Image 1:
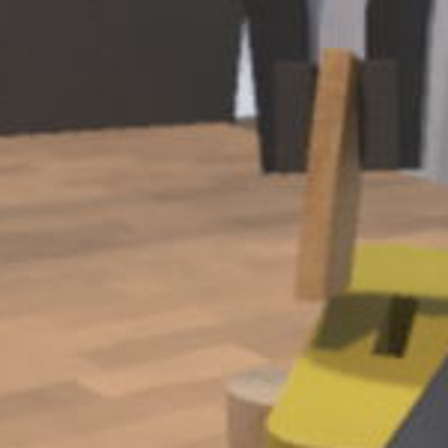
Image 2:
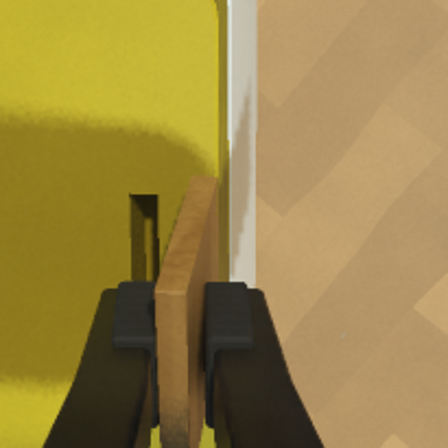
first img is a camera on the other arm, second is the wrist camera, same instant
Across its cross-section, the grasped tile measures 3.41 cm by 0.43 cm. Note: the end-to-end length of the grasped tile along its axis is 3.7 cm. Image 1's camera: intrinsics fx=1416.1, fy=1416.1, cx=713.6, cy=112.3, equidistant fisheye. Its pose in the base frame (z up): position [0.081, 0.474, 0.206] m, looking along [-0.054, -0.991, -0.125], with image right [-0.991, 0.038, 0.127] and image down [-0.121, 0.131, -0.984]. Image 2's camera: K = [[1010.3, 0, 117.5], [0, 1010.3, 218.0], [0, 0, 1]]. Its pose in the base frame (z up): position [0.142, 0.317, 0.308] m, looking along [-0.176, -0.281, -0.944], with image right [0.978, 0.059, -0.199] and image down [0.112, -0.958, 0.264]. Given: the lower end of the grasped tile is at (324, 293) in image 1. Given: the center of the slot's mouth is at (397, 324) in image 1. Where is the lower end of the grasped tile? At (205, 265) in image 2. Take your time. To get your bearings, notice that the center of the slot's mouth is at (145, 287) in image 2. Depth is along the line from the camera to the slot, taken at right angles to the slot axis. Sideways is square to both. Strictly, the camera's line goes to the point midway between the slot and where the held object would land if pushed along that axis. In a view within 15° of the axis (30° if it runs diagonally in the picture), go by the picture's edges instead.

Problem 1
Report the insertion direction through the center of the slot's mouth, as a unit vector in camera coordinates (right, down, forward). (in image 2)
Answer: [0.20, -0.26, 0.94]

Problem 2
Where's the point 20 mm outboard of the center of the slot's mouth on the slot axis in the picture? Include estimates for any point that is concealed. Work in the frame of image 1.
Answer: (407, 205)

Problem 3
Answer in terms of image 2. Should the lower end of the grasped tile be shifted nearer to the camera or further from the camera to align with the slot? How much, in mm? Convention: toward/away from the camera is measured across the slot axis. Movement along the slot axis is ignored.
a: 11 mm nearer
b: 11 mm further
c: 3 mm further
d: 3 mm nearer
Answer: b

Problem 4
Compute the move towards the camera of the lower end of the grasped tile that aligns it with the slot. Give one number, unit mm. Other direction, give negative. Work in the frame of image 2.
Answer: -11

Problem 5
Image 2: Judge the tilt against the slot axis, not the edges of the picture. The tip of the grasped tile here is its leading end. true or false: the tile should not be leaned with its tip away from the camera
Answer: false

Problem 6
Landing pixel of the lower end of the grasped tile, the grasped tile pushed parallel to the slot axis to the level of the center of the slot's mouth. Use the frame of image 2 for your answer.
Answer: (209, 255)

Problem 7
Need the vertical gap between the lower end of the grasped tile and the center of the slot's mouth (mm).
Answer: 6 mm

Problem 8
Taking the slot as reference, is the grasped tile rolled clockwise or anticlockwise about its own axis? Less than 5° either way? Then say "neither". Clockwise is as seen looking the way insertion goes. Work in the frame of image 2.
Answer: neither

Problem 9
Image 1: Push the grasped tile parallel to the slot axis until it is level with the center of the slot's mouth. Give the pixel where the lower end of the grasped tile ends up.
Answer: (322, 327)

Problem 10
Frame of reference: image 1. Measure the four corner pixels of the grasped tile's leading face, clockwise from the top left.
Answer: (293, 299), (326, 285), (350, 288), (321, 302)

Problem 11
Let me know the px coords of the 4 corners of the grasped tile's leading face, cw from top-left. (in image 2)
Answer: (191, 175), (217, 176), (218, 349), (194, 347)

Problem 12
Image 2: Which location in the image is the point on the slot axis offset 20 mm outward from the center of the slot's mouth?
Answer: (124, 328)

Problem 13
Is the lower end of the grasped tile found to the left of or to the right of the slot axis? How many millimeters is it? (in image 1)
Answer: Left, 12 mm

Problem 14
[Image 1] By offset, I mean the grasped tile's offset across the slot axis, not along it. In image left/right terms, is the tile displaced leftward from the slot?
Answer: Yes
